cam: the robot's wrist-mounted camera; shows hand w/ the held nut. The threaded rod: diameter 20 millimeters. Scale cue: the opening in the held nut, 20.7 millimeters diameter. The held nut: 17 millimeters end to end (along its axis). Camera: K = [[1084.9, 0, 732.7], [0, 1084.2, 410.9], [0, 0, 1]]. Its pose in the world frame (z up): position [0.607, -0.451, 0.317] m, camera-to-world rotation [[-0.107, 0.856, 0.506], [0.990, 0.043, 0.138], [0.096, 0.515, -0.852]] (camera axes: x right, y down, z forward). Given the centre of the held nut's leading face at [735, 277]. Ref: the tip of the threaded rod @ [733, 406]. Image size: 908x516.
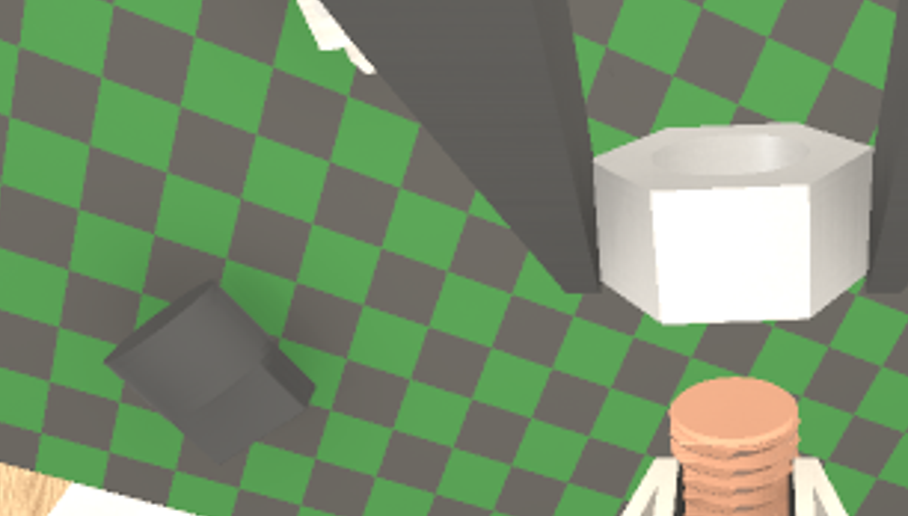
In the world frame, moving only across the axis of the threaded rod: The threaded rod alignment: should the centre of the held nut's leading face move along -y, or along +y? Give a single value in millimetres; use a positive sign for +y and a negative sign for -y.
-0.5
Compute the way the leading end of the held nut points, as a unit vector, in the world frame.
[0.99, 0.15, 0.07]
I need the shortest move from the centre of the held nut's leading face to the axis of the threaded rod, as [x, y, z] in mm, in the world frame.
[0.1, -0.5, -2.4]
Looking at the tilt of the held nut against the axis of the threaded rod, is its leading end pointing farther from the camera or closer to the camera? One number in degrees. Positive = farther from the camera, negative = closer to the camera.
-3.2
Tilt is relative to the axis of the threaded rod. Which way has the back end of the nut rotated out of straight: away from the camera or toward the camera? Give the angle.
Away from the camera, 3.2°
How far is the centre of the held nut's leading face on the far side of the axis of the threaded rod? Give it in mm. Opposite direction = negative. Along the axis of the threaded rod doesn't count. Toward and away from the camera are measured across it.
-2.4
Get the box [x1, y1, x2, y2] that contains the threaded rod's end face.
[673, 377, 794, 438]
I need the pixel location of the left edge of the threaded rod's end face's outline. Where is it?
[673, 407]
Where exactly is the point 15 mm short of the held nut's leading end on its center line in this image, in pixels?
[730, 168]
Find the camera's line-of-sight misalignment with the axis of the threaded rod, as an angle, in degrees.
59.5 degrees
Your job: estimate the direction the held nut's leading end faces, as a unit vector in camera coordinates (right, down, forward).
[0.04, 0.89, 0.46]
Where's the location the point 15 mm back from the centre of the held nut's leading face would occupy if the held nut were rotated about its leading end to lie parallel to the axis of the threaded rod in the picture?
[733, 170]
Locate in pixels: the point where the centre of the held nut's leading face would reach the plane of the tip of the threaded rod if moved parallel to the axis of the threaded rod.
[738, 414]
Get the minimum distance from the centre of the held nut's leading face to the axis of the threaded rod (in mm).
2.5 mm
